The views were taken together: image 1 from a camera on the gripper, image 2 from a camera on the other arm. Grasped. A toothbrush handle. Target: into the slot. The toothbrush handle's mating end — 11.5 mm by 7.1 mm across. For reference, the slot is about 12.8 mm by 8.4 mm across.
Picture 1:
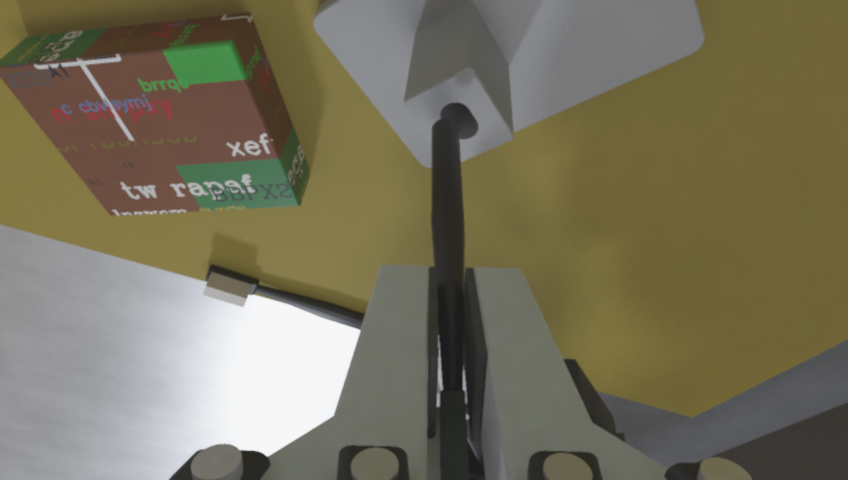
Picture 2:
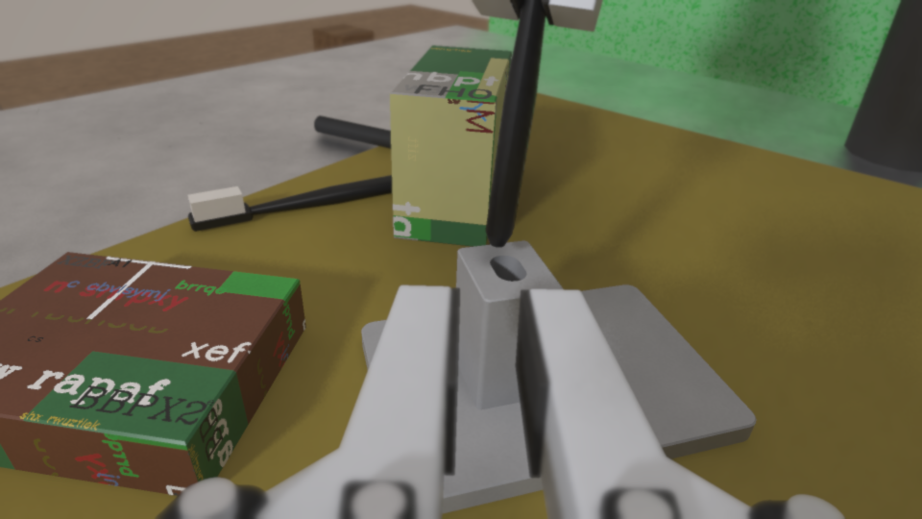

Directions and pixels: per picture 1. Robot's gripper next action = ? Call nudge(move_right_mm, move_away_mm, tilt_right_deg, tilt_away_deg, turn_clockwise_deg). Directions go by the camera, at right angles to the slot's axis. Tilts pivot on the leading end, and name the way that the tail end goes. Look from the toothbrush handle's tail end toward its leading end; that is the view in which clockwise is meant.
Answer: nudge(3.7, 2.1, -3, 2, -29)

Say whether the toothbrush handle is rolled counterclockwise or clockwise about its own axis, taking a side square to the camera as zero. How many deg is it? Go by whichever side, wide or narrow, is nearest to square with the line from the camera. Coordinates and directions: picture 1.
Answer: 0.7° counterclockwise

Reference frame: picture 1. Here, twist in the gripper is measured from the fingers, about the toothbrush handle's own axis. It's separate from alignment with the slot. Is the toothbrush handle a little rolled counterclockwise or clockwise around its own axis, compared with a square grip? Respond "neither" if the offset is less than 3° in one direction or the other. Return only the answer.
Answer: counterclockwise
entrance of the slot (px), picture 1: (459, 121)
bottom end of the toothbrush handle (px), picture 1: (445, 128)
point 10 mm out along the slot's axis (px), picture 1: (458, 143)
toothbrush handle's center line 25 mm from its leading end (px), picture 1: (447, 190)
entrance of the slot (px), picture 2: (508, 267)
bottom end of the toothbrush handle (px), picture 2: (498, 241)
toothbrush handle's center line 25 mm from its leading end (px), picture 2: (511, 152)
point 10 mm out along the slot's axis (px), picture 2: (511, 235)
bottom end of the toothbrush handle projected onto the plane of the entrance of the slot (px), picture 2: (496, 261)
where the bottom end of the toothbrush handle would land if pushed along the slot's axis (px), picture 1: (446, 114)
